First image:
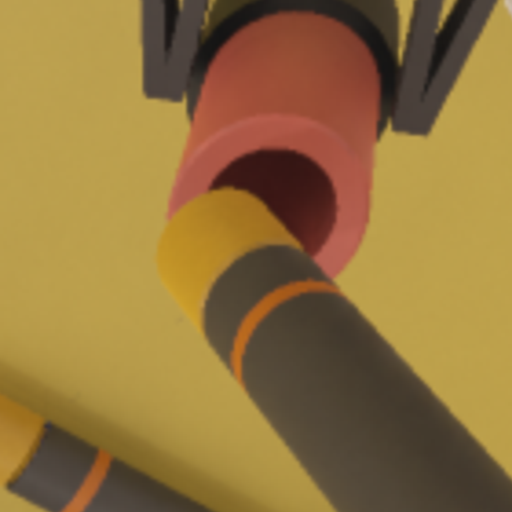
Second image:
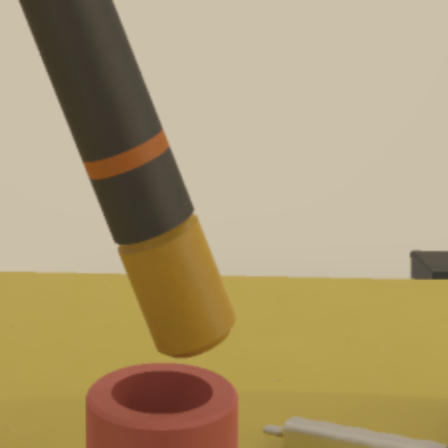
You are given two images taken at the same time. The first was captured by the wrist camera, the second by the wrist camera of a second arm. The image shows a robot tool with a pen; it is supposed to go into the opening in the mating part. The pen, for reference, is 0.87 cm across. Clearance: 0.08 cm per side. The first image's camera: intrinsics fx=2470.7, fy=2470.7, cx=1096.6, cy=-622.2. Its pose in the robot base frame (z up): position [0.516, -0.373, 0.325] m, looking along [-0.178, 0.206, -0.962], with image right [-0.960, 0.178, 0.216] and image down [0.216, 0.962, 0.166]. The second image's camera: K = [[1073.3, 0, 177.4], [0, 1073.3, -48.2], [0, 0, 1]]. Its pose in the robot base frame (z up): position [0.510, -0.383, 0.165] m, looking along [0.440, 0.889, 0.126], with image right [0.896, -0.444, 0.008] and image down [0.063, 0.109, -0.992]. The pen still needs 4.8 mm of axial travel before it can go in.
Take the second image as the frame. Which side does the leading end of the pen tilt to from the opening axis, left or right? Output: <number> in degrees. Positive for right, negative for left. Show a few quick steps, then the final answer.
Leading end at [199, 340]
30 mm back along its center line: [92, 66]
If it were straight, that would be at [200, 45]
The difference has a component of 108.1 px left
At about 9.94 px/mm, that's 108.1 / 9.94 = 10.9 mm
Its tail end leans asin(10.9 / 30) = 21° that way, so its leading end points right
So: 21
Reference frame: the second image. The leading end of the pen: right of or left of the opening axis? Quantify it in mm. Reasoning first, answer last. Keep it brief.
Leading end at [199, 340], opening at [162, 391]
Gap along the axis ≈ 4.8 mm
Pushed straight in, it lands at [199, 386]
Its miss has a component of 37.3 px right
Scale that way ≈ 9.89 px/mm
Offset = 37.3 / 9.89 = 3.8 mm
So: right, 3.8 mm
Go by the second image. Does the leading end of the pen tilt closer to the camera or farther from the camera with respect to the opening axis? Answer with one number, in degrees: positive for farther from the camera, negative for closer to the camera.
2
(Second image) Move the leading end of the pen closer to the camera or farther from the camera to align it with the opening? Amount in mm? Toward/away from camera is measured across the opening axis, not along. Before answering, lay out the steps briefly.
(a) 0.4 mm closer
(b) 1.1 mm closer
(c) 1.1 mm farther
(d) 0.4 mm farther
The second image: leading end at [199, 340], opening at [162, 391]
The first image: leading end at [211, 241], opening at [269, 212]
Let g be the gap along the axis, d the offset away from the second image's camera, and s the offset to the right in the second image
s ≈ 3.8 mm
In the second image it looks 4.8 mm out along the axis: 0.92 g + 0.39 d - 0.01 s = 4.8
In the first image it looks 2.5 mm out along the axis: 0.34 g + 0.94 d - 0.05 s = 2.5
Solving: g = 4.8 mm, d = 1.1 mm
So: b
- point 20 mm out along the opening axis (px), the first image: [250, 312]
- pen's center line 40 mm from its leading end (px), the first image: [399, 467]
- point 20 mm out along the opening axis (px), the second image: [162, 193]
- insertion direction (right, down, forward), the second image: [0.00, 1.00, 0.02]
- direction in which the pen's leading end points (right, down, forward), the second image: [0.36, 0.93, 0.05]
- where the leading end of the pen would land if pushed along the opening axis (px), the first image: [216, 218]
